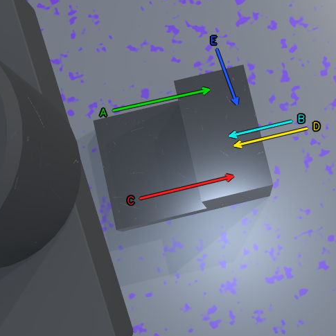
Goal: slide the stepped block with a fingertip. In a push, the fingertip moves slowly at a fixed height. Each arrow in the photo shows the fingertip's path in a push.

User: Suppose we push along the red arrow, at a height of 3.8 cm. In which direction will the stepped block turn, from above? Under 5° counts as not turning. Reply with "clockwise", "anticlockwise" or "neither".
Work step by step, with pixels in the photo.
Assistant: The push goes from [140, 198] to [232, 176].
In the photo, it goes mostly right.
The center of mass is at [202, 149]. Projected to the push's height, it's at [199, 143].
The push's line passes below the center of mass.
Pushing right, below the center of mass, turns it counterclockwise.
Answer: anticlockwise
